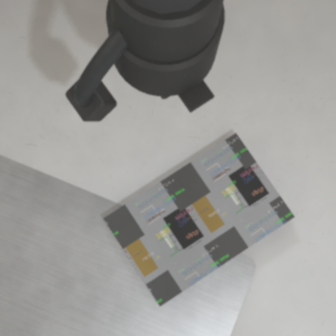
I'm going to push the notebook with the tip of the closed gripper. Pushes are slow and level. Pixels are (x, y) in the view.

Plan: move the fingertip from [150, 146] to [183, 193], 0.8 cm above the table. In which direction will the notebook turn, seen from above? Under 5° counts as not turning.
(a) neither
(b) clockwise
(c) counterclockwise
a
